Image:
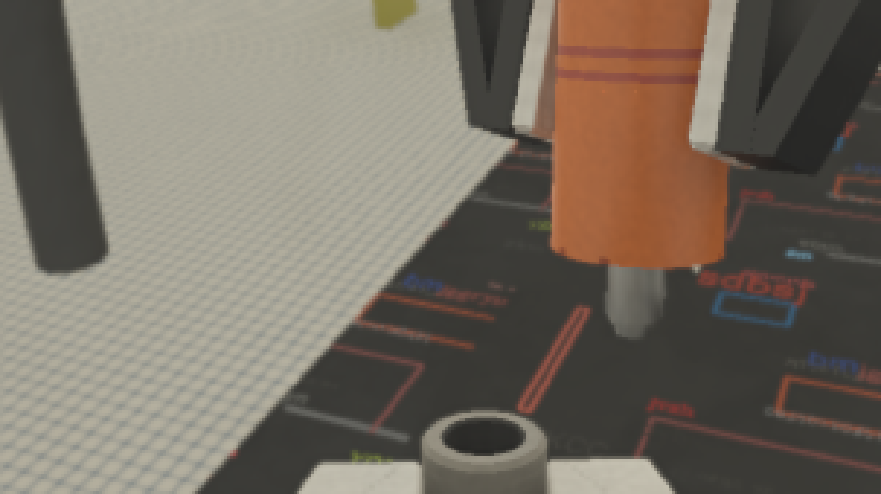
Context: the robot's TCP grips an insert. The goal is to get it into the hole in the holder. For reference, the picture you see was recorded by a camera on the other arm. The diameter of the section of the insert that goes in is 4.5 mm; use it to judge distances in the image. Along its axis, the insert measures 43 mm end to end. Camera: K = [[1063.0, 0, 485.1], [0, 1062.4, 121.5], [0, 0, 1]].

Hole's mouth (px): (483, 435)
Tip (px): (633, 333)
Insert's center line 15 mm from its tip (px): (640, 147)
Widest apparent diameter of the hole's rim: 78 px
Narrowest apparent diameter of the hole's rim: 36 px
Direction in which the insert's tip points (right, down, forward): [-0.02, 0.99, 0.10]
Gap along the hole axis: 0.9 mm
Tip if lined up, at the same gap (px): (483, 422)
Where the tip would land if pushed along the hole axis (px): (633, 344)
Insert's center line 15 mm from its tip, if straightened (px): (636, 149)
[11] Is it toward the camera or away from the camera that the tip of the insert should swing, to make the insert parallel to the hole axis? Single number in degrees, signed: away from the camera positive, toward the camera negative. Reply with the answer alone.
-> 4
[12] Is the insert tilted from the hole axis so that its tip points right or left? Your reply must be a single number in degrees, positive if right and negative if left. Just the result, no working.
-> -1
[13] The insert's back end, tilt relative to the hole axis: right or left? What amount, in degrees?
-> 1 degree right
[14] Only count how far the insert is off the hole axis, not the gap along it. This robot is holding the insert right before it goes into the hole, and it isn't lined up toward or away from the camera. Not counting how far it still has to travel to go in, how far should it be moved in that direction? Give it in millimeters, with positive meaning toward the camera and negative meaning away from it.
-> +16.5 mm
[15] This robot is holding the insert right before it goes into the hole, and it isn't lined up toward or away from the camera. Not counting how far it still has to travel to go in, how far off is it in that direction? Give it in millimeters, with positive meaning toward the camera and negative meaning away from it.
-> -16.5 mm
